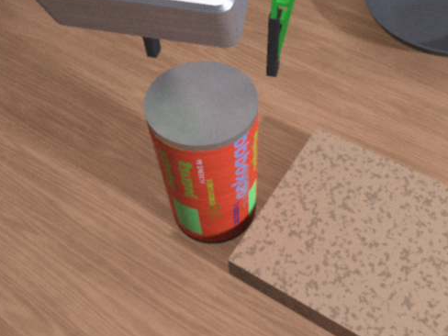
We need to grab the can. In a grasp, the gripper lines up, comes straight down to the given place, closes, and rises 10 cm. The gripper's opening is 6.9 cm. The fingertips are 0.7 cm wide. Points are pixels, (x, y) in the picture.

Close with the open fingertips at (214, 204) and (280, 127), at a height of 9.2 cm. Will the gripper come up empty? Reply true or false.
true
